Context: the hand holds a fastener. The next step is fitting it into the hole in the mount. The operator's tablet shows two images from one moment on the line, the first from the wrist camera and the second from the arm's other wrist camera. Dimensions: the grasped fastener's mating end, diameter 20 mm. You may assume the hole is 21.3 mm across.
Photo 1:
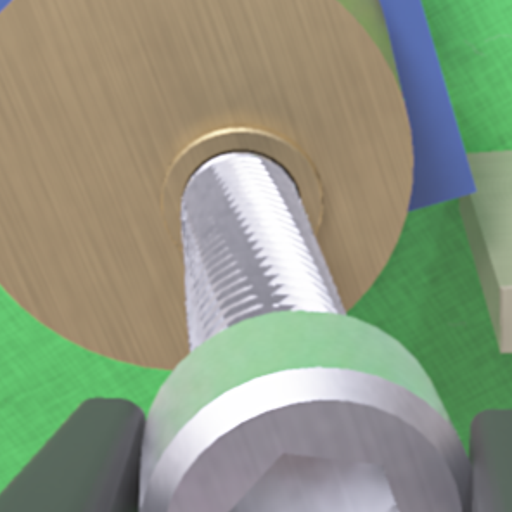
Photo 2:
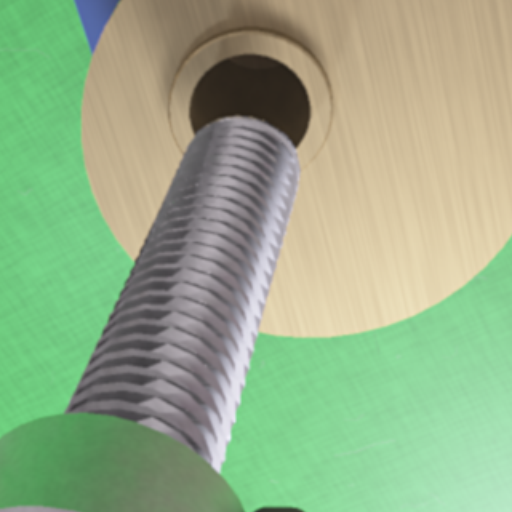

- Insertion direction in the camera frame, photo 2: [0.13, -0.47, 0.87]
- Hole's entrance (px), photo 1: (241, 205)

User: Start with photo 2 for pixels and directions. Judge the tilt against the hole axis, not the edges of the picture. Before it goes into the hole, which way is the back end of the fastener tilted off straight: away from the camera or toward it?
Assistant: The back end is tilted 6° away from the camera.

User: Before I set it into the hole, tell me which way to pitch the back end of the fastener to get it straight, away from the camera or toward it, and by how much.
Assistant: Toward the camera by 6°
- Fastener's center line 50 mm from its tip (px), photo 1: (266, 326)
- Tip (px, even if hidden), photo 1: (239, 207)
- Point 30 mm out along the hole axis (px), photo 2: (241, 181)
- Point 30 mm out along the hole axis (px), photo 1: (231, 282)

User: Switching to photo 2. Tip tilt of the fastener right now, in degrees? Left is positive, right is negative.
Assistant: -7°

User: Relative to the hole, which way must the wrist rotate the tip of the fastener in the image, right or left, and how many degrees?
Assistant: Left, 7 degrees
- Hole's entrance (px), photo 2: (249, 112)
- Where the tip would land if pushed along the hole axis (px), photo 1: (243, 179)

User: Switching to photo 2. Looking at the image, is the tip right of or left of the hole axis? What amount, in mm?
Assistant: Left, 0.1 mm
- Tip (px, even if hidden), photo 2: (242, 167)
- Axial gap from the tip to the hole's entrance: 12.6 mm

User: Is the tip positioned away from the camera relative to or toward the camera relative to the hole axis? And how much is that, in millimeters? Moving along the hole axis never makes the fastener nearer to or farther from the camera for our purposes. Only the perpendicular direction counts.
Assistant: Away, 5.0 mm

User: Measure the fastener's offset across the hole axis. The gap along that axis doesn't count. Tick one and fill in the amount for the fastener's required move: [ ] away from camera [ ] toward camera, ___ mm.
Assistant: Toward camera, 5.0 mm
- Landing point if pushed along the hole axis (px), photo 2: (246, 139)

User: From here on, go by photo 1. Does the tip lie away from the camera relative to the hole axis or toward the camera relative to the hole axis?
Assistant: Toward

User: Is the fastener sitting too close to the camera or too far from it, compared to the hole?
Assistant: Too close
